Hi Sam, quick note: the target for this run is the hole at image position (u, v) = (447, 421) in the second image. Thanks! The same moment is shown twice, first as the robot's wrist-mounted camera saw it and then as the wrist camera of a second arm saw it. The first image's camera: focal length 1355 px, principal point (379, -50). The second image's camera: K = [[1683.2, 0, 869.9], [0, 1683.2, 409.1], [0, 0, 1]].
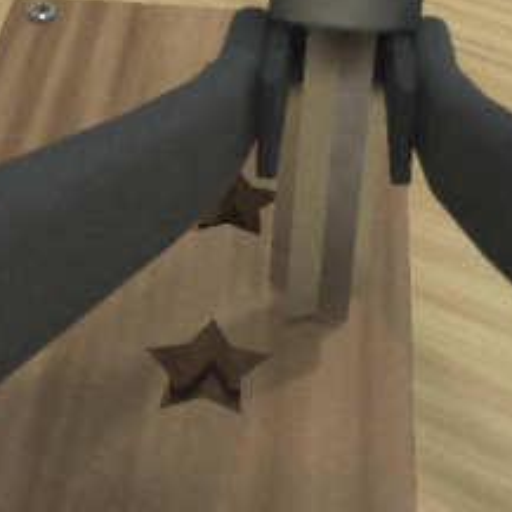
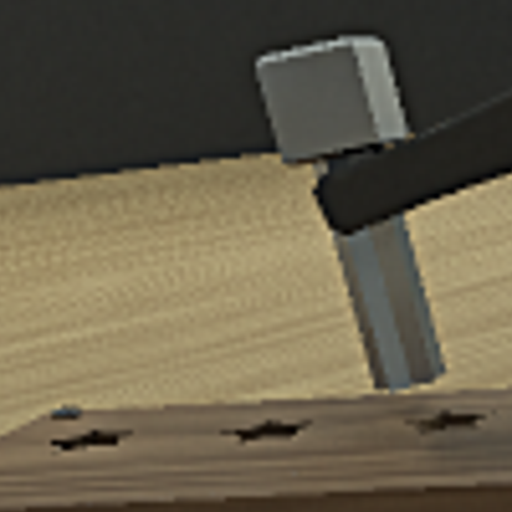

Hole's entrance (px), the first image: (206, 367)
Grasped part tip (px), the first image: (317, 294)
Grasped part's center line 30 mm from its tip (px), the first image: (337, 66)
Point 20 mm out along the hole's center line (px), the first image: (208, 235)
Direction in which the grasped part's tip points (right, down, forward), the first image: [-0.09, 0.93, 0.37]
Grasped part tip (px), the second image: (412, 383)
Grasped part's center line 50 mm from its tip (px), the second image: (327, 77)
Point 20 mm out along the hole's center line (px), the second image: (432, 295)
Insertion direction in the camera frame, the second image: [0.06, 0.97, 0.23]
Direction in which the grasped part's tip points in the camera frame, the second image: [0.21, 0.96, 0.21]
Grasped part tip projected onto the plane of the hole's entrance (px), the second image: (414, 407)
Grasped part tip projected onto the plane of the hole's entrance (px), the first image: (315, 318)

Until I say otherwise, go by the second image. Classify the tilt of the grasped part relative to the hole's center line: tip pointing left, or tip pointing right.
Right

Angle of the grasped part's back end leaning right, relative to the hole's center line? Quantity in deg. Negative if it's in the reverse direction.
-8.2

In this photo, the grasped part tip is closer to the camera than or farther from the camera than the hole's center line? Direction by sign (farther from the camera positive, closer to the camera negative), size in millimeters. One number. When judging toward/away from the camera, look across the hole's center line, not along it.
+14

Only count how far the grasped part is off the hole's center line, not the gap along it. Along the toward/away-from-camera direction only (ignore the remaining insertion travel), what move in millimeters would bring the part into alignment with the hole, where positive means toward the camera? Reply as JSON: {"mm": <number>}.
{"mm": 14}

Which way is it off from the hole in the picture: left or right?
Left

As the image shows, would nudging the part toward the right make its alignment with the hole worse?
No

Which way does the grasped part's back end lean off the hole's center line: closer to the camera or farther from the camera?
Farther
